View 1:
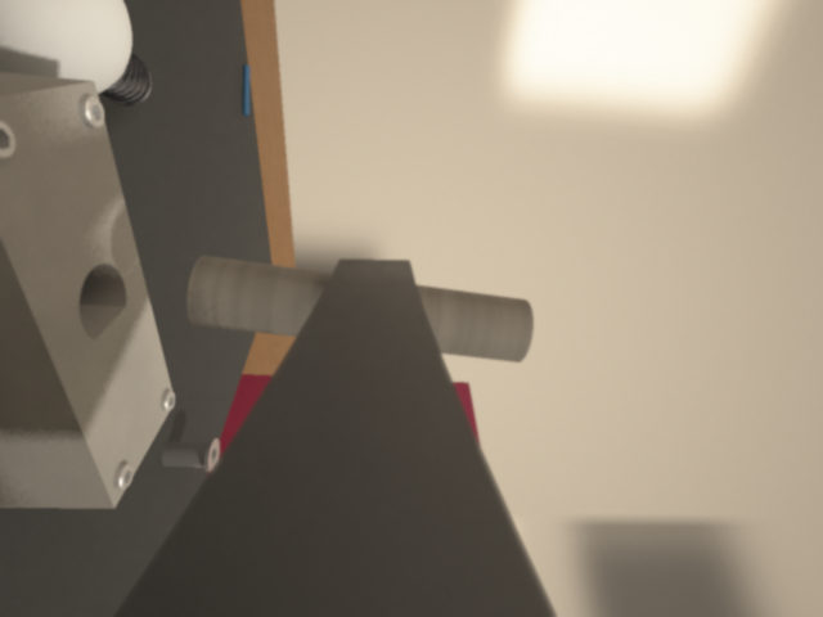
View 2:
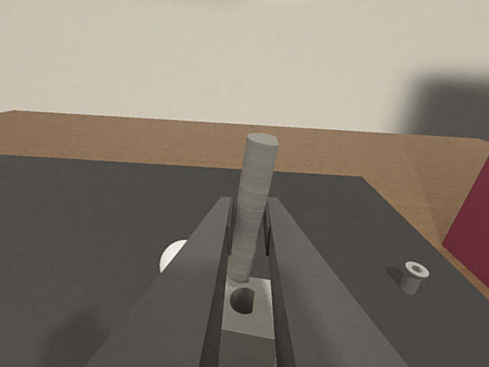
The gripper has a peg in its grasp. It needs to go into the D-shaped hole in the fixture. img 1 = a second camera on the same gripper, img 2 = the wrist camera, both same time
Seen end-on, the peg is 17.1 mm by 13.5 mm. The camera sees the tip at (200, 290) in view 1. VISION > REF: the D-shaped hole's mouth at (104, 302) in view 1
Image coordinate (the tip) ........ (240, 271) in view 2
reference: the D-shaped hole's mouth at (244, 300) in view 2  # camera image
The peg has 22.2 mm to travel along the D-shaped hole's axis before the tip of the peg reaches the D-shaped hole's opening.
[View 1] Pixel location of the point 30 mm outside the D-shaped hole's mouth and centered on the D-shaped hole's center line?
(234, 309)
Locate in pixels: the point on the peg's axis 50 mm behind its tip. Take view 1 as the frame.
(404, 316)
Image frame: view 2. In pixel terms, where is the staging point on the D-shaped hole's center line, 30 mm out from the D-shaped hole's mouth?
(247, 264)
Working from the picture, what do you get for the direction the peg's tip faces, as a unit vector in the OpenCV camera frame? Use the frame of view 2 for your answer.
[-0.14, 0.89, 0.44]
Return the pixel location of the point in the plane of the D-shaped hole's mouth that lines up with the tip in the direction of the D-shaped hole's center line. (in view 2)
(238, 297)
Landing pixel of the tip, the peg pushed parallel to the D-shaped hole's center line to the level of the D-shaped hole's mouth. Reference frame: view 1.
(103, 285)
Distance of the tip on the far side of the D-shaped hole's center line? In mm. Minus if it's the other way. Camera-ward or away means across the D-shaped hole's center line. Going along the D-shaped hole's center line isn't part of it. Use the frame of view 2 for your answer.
1.7
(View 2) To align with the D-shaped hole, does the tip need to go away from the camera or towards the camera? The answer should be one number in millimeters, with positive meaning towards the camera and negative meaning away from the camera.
1.7
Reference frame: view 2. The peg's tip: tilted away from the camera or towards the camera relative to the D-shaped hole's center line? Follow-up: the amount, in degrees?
Away, 0.4°
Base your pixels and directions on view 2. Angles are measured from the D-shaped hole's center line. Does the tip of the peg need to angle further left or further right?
Further right
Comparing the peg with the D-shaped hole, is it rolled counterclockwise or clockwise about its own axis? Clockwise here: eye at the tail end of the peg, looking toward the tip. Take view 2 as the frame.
Counterclockwise
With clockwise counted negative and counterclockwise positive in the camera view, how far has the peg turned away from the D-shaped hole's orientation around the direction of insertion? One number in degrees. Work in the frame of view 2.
+7.4°
